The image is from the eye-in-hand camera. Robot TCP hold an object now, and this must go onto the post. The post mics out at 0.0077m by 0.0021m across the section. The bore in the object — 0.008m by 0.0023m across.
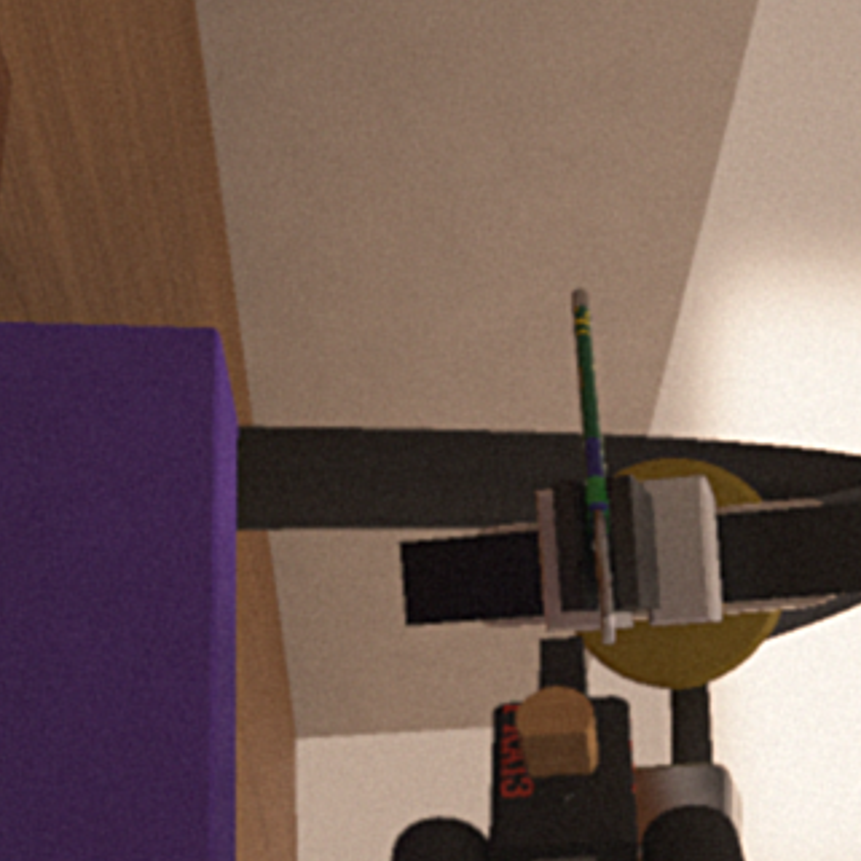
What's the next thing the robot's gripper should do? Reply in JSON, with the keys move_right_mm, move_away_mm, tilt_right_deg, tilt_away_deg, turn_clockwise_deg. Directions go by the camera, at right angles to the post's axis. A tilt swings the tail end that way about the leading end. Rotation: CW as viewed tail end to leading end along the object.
{"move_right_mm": 7.3, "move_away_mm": 3.9, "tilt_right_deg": 1, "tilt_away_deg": 1, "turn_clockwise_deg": 1}

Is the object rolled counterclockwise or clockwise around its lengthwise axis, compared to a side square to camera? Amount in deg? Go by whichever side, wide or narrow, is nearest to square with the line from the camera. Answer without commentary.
4 degrees counterclockwise
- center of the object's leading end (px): (564, 663)
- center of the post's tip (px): (607, 630)
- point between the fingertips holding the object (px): (566, 843)
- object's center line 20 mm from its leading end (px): (566, 766)
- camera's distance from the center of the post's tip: 17.4 cm
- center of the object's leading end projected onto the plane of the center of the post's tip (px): (562, 617)
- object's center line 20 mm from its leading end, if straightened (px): (569, 767)
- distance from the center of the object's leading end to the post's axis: 8.3 mm
